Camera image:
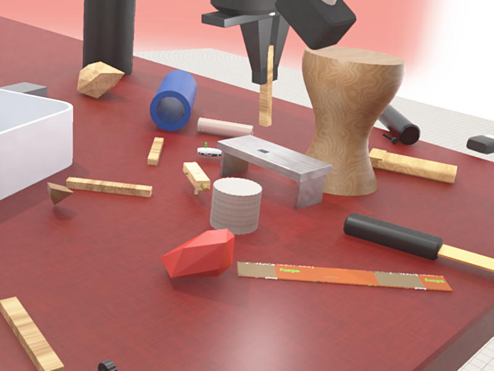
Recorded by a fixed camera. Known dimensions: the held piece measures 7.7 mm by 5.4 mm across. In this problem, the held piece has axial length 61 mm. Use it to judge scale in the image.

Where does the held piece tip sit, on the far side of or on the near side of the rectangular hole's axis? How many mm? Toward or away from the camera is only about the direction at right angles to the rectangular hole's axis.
Unclear from this view: somewhere between 1 mm to the near side and 10 mm to the far side. I'd look again from closer, or from another side.

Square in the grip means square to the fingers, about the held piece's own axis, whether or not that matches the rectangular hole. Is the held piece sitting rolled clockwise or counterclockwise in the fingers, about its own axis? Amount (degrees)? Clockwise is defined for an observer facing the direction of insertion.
Unclear from this view: somewhere between 5° clockwise and 41° counterclockwise. I'd look again from closer, or from another side.

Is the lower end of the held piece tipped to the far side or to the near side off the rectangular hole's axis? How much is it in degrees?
6° to the far side

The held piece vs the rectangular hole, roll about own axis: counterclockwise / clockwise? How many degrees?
Can't tell exactly from this view: probably between 39° clockwise and 7° counterclockwise. I'd look again from closer, or from another side.
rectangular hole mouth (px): [263, 151]
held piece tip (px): [265, 124]
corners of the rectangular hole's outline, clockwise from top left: [256, 150], [261, 148], [270, 152], [264, 153]
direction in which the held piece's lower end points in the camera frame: [-0.01, 0.90, 0.44]

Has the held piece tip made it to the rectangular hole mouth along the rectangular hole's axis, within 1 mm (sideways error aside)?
no
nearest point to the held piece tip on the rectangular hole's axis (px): [266, 126]
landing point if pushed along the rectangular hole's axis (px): [262, 149]
